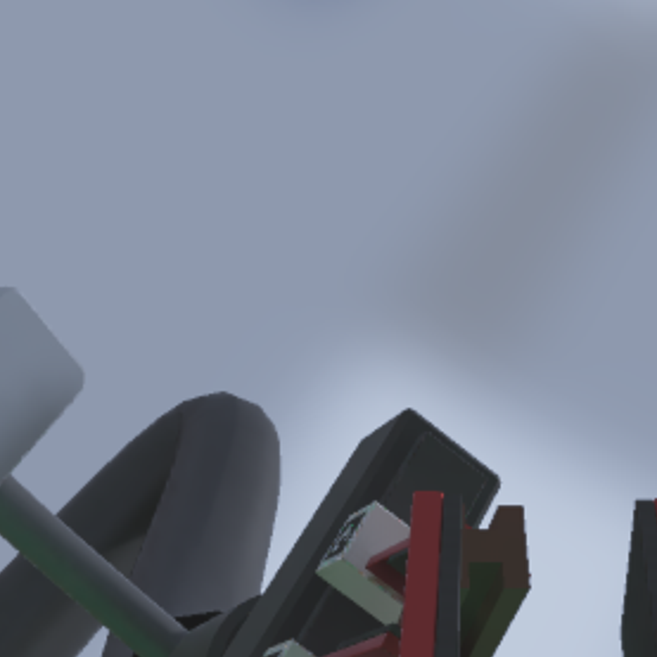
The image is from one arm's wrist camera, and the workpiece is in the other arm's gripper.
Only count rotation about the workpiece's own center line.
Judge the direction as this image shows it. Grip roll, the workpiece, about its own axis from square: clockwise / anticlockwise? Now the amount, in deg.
anticlockwise, 29.7°
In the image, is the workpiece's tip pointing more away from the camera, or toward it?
toward
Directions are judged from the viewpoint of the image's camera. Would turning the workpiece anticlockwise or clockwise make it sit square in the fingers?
clockwise
